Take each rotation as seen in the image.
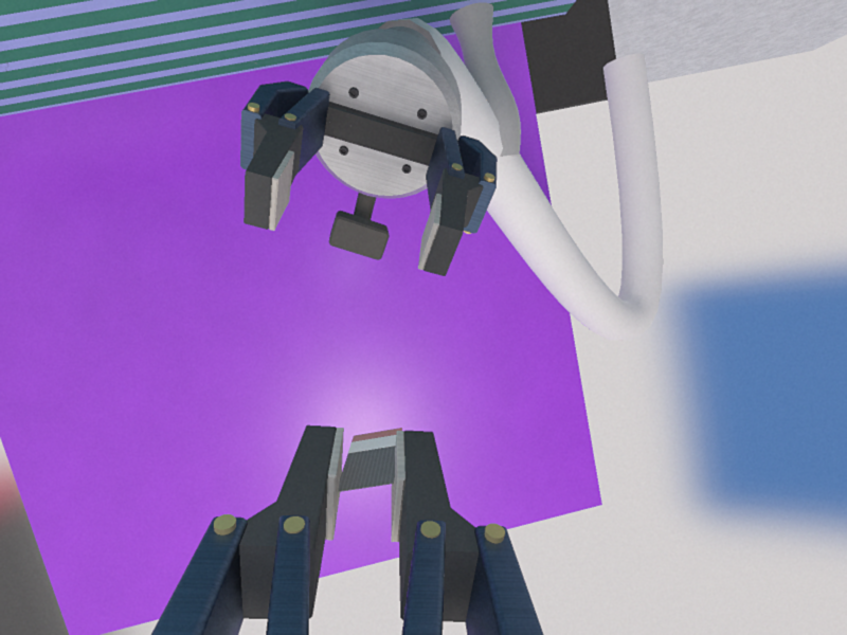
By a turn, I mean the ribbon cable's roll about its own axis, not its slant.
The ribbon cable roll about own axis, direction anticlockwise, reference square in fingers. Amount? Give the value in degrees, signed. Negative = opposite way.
18
